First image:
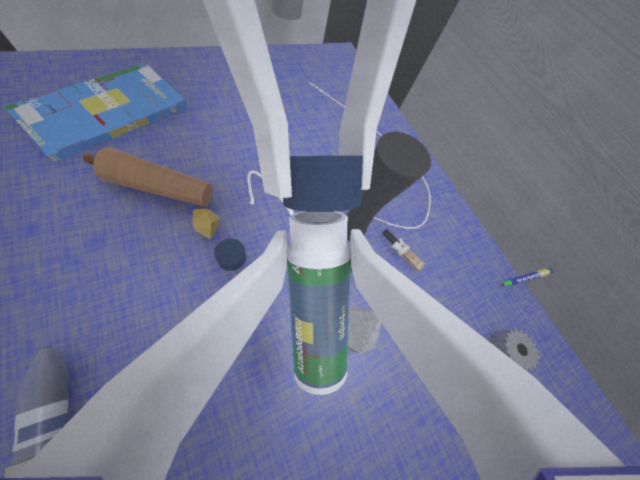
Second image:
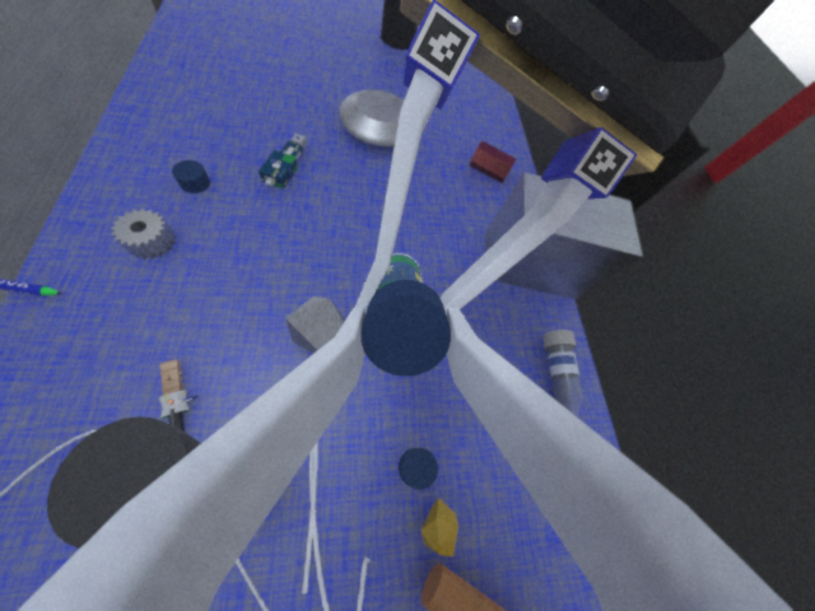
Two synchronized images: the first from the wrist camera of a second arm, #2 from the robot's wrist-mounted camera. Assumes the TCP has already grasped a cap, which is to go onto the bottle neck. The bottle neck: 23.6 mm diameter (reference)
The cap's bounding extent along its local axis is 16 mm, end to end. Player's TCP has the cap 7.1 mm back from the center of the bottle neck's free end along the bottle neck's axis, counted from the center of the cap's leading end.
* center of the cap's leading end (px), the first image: (322, 203)
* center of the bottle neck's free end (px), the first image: (318, 215)
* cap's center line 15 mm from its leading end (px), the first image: (321, 159)
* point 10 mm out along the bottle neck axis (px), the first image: (318, 191)
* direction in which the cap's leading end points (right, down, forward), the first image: [0.01, 0.94, 0.33]
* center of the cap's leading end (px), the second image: (405, 316)
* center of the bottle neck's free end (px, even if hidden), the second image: (394, 334)
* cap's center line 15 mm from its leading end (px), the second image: (405, 336)
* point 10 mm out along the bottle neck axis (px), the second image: (393, 346)
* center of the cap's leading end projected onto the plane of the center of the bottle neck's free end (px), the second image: (405, 309)
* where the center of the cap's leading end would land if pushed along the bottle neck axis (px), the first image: (322, 223)
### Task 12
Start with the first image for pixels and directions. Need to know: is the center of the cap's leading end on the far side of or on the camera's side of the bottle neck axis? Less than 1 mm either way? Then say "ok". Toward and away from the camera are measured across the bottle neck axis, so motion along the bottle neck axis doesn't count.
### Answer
camera's side
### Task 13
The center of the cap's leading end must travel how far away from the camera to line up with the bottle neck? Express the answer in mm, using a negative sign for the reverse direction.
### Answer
11.1
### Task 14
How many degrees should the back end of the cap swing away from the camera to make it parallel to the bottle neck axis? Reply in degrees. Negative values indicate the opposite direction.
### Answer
0
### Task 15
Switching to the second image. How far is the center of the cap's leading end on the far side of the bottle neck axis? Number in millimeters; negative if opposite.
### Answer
-10.5
